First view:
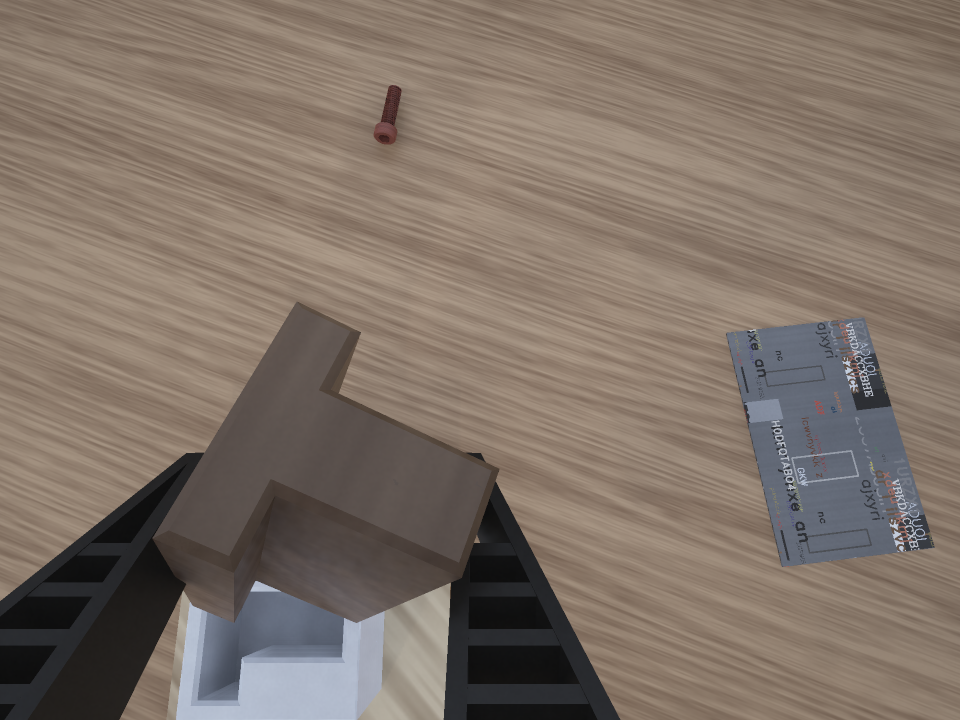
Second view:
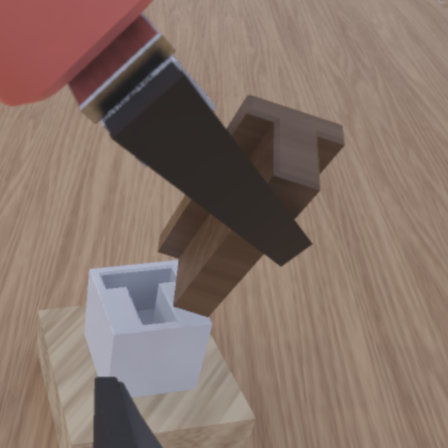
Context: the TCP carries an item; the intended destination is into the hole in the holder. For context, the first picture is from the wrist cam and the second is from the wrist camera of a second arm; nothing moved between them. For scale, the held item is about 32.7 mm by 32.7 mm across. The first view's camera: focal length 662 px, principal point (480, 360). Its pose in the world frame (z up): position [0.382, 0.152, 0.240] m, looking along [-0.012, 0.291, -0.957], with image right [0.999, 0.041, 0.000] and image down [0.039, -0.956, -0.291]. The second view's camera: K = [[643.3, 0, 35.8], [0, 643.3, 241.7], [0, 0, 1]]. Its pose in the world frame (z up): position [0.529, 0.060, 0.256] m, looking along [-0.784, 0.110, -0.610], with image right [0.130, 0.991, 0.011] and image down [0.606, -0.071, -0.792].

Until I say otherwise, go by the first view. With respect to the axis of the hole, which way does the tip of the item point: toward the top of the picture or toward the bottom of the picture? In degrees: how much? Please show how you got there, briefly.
Tip at (301, 562)
50 mm back along its center line: (329, 516)
If it were straight, that would be at (216, 563)
The difference has a component of 47.4 px toward the top of the picture
At about 6.73 px/mm, that's 47.4 / 6.73 = 7.0 mm
Its back end leans asin(7.0 / 50) = 8° that way, so its tip points toward the bottom of the picture
So: down, 8°

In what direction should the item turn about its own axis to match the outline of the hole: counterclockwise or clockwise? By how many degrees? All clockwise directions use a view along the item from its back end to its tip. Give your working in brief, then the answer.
Across its tip, its midline runs from (238, 535) to (364, 589)
Matched to the hole, that would run from (229, 560) to (369, 564)
So it's rolled about 21° clockwise
So: counterclockwise, 21°

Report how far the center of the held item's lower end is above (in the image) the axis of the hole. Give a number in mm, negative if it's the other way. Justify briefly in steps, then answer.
Tip at (301, 562), hole at (273, 624)
Gap along the axis ≈ 14.3 mm
Pushed straight in, it lands at (317, 562)
Its miss has a component of 62.0 px toward the top of the picture
Scale that way ≈ 4.42 px/mm
Offset = 62.0 / 4.42 = 14.0 mm
So: 14.0

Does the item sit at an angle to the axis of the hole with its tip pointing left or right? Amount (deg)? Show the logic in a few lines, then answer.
Tip at (301, 562)
50 mm back along its center line: (329, 516)
If it were straight, that would be at (216, 563)
The difference has a component of 102.8 px right
At about 6.48 px/mm, that's 102.8 / 6.48 = 15.9 mm
Its back end leans asin(15.9 / 50) = 19° that way, so its tip points left
So: left, 19°

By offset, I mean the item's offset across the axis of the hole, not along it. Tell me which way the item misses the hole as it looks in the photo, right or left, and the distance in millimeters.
Right, 9.3 millimeters

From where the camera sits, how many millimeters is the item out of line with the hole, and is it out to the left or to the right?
9.3 mm, to the right
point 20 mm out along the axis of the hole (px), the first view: (245, 633)
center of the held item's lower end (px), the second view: (192, 279)
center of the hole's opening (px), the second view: (148, 294)
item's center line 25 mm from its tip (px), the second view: (219, 245)
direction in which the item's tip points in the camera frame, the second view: [-0.20, 0.56, 0.80]
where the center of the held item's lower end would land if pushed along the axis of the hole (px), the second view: (187, 305)

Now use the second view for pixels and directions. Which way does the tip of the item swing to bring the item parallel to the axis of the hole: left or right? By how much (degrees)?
right, 15°

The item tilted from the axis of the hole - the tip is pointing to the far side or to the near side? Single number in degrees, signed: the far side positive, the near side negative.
13
